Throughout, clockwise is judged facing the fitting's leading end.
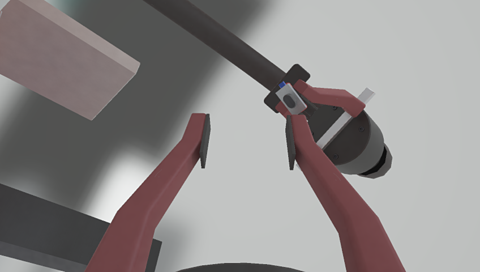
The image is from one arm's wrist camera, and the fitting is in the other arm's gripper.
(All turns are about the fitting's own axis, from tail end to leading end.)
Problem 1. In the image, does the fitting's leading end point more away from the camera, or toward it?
toward
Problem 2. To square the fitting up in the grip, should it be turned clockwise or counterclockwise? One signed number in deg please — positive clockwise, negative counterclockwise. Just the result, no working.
-12.0
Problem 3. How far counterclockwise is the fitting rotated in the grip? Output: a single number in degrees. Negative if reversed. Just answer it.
-12.0
